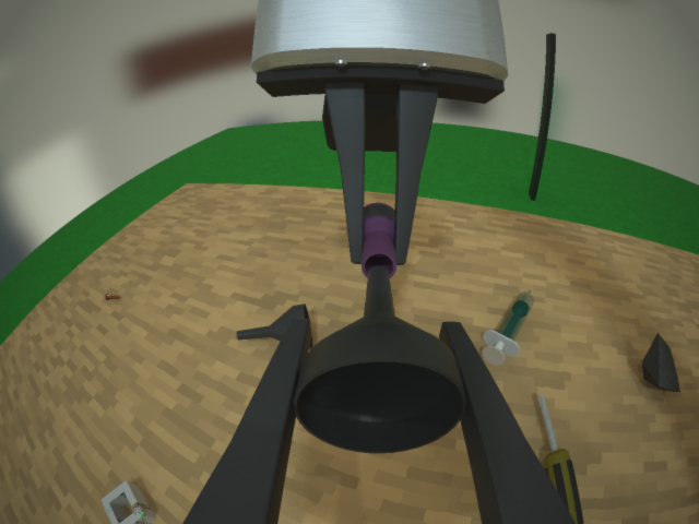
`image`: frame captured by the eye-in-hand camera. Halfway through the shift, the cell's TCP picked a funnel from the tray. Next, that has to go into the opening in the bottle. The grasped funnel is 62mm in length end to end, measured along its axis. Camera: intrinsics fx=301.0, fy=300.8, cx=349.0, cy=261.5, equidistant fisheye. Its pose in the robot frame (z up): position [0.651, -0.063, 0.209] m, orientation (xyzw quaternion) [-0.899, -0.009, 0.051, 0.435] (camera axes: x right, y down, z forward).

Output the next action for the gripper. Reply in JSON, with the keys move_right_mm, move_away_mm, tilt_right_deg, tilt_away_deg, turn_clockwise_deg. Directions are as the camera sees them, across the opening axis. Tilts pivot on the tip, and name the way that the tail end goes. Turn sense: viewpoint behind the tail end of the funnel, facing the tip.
{"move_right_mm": 0.3, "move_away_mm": 0.5, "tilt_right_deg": 0, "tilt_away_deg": 0, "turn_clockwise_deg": 0}

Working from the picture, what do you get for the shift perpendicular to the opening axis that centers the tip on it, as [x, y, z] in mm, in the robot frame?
[0.3, -0.1, -0.5]

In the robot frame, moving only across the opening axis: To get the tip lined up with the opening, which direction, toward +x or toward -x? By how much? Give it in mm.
0 mm

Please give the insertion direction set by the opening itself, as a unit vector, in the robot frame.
[0.00, 0.98, -0.19]

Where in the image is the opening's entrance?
(379, 266)

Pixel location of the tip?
(378, 274)

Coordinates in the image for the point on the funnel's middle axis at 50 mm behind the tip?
(379, 375)

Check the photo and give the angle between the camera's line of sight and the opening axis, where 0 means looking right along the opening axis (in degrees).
29°

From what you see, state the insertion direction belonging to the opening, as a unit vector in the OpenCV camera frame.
[0.07, -0.46, 0.88]

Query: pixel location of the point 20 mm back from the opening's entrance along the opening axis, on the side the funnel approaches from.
(379, 294)

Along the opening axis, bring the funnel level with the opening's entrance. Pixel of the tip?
(378, 265)

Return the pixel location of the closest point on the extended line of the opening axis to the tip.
(379, 276)
